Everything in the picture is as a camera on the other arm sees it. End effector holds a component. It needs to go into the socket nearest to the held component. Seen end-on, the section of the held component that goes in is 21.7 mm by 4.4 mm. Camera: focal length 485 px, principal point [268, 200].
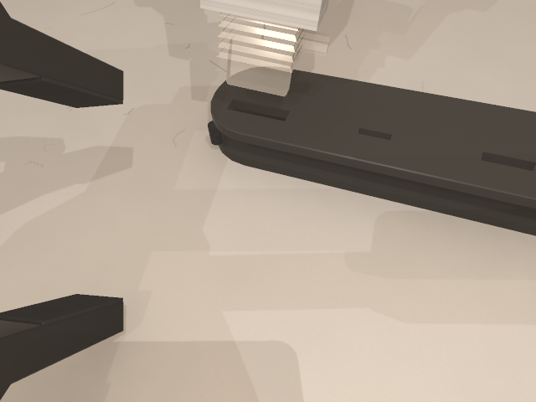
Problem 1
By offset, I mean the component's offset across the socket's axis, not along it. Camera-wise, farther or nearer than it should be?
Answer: Nearer

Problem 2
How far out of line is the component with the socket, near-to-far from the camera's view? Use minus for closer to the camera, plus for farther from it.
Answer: -1.7 mm

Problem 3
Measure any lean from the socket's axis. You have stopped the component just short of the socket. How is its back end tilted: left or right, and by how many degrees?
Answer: Right, 11°

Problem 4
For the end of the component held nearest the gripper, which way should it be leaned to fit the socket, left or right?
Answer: left

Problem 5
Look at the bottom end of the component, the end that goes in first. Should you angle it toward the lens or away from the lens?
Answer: away

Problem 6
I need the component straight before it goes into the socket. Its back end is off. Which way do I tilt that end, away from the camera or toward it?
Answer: Toward the camera.

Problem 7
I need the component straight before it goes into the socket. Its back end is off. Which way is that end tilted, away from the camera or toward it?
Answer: Away from the camera.

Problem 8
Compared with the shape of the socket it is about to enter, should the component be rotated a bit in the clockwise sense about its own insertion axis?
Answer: Yes

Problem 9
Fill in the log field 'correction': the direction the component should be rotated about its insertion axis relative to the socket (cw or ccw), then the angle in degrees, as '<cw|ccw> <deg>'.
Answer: cw 8

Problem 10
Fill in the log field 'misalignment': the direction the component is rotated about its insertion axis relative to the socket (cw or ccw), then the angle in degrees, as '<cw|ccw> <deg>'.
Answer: ccw 8
